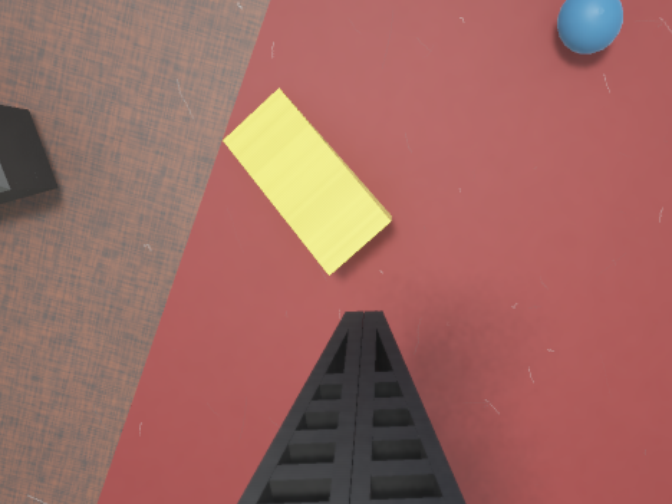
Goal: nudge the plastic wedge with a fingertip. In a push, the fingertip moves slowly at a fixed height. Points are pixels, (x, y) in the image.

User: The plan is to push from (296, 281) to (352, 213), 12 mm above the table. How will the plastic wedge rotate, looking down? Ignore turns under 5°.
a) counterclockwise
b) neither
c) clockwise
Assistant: a
